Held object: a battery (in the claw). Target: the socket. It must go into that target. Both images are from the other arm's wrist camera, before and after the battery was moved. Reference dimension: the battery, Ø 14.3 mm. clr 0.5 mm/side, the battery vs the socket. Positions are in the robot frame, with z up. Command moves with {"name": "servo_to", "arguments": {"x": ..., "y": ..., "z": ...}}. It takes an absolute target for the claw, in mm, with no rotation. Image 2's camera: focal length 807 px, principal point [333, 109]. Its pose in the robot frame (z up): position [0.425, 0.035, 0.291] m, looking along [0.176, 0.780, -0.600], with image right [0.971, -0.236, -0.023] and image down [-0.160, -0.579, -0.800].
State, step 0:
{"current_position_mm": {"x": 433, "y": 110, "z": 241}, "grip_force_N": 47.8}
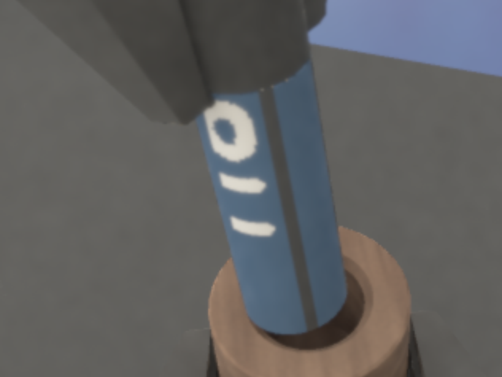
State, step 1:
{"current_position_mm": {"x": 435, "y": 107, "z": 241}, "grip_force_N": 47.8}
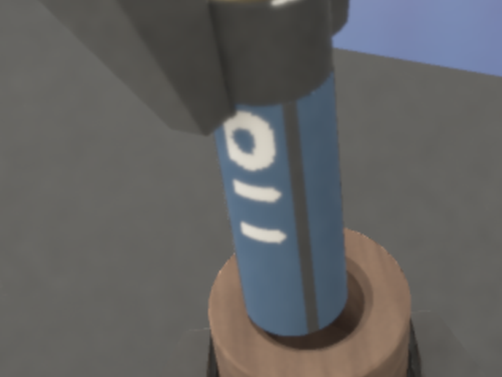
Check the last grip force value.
47.8 N
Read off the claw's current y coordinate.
107 mm
